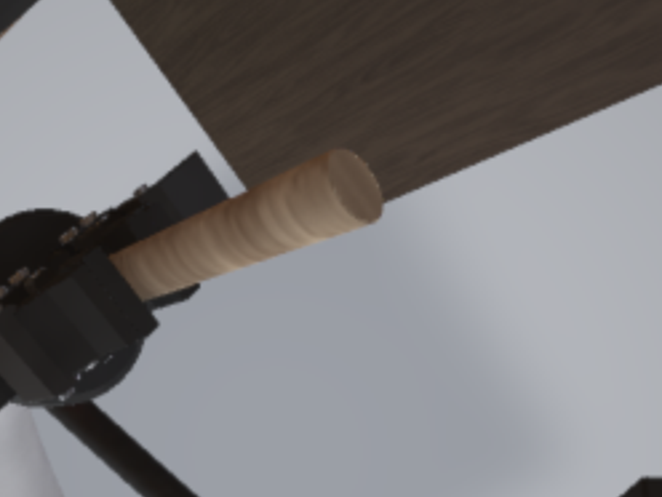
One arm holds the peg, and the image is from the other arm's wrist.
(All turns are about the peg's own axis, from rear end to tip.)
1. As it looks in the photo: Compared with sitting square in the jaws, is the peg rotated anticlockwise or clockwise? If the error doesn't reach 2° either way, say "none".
anticlockwise

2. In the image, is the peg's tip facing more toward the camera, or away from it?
toward
